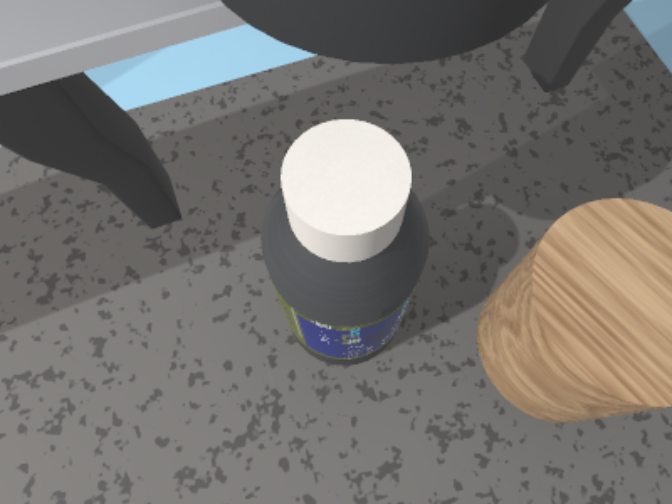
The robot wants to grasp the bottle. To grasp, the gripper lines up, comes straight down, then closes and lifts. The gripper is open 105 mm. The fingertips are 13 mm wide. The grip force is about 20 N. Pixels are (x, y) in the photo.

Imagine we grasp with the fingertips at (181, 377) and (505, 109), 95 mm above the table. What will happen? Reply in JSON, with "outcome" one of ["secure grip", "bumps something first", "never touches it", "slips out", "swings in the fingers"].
{"outcome": "secure grip"}
